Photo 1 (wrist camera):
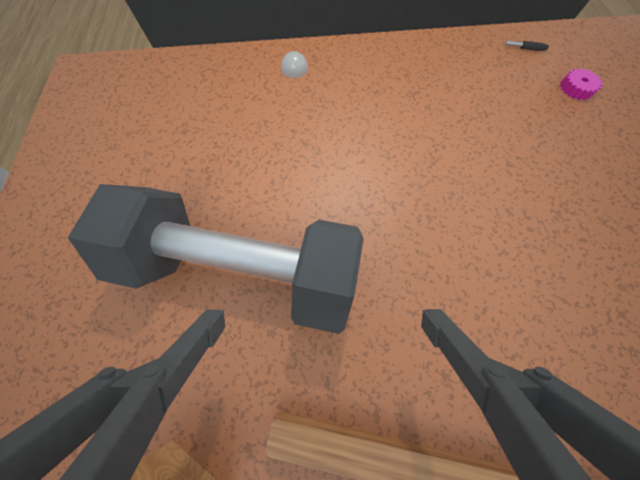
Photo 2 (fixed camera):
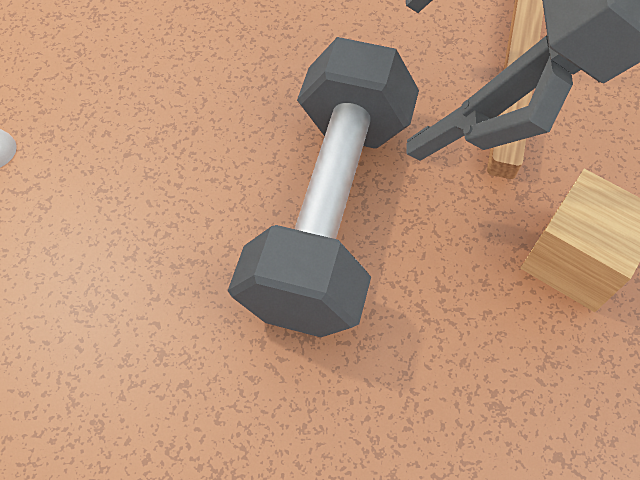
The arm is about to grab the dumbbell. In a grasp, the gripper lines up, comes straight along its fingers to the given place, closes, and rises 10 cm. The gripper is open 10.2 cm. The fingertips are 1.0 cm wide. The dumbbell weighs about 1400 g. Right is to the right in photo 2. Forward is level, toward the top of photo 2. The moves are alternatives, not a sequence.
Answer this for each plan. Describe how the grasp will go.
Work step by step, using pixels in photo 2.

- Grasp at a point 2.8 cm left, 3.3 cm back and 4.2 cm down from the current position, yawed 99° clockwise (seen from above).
Open fingertips: [283, 146] and [443, 173]
Their height above the table: 1.6 cm
Way in: clear.
The fingers overlap it by 3.6 cm from their tips.
Width at the pads: 2.5 cm
Once gripped, the pads press on it about 15° from head-on.
Weight: about 1400 g
Center of mass: [331, 182]
That's more twist than the pads can resist.
Answer: It swings in the fingers, since they grip too far from its center of mass.

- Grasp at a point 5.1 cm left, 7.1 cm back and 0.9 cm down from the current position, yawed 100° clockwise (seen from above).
Open fingertips: [237, 166] and [418, 200]
Their height above the table: 5.0 cm
Way in: clear.
Between the pads: nothing. They close 0.5 cm short of it.
Answer: The fingers miss it, and close on air.

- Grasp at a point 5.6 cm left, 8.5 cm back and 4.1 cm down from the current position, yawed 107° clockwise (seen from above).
Open fingertips: [239, 205] and [401, 259]
Their height above the table: 1.8 cm
Way in: clear.
The fingers overlap it by 5.9 cm from their tips.
They meet a corner or a slope.
That's too steep for friction to hold.
Answer: It slips out of the fingers as they lift.

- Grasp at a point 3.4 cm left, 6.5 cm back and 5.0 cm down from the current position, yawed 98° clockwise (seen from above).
Open fingertips: [273, 196] and [437, 223]
Their height above the table: 0.9 cm
Way in: clear.
The fingers overlap it by 4.6 cm from their tips.
Width at the pads: 2.4 cm
Once gripped, the pads press on it head-on.
Weight: about 1400 g
Center of mass: [331, 182]
The pads can hold that.
Answer: It's held firmly, and lifts cleanly.

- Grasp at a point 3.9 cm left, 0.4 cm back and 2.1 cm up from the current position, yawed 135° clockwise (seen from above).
Open fingertips: [289, 3] and [413, 106]
Their height above the table: 7.9 cm
Way in: clear.
Between the pads: nothing. They close 1.6 cm short of it.
Answer: The fingers miss it, and close on air.

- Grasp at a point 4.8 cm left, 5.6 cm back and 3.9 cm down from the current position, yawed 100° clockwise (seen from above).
Open fingertips: [249, 173] and [414, 204]
Their height above the table: 1.9 cm
Way in: clear.
The fingers overlap it by 3.3 cm from their tips.
Width at the pads: 2.4 cm
Once gripped, the pads press on it head-on.
Weight: about 1400 g
Center of mass: [331, 182]
The pads can hold that.
Answer: It's held firmly, and lifts cleanly.
